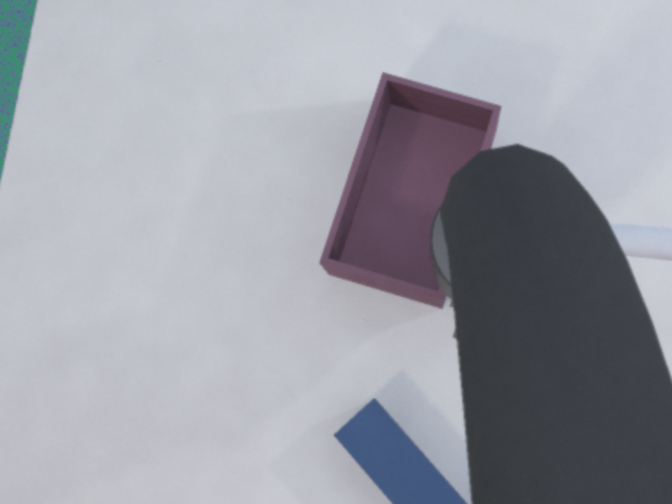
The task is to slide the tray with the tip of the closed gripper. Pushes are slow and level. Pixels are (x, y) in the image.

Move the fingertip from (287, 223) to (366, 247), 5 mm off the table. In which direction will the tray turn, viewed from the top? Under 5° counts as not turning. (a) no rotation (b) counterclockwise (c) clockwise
b

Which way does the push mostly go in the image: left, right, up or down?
right
